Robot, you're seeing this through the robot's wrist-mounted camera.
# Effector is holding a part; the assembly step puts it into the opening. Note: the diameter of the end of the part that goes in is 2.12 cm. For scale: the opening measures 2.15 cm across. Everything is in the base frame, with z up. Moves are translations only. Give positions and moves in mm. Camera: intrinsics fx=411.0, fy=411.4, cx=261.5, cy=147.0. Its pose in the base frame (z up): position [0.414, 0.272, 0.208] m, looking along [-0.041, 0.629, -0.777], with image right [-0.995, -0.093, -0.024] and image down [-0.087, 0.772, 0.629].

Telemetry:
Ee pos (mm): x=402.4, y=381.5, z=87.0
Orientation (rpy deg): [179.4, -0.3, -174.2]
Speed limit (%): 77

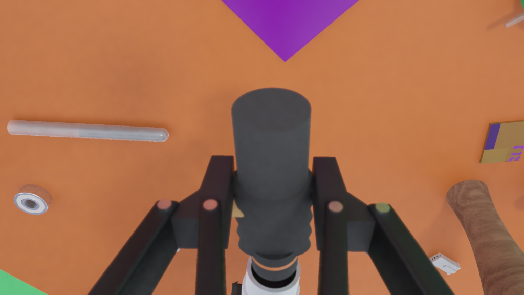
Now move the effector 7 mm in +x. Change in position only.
x=7.0, y=0.0, z=0.0
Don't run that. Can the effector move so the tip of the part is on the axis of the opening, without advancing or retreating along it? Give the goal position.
x=402.4, y=381.5, z=87.0
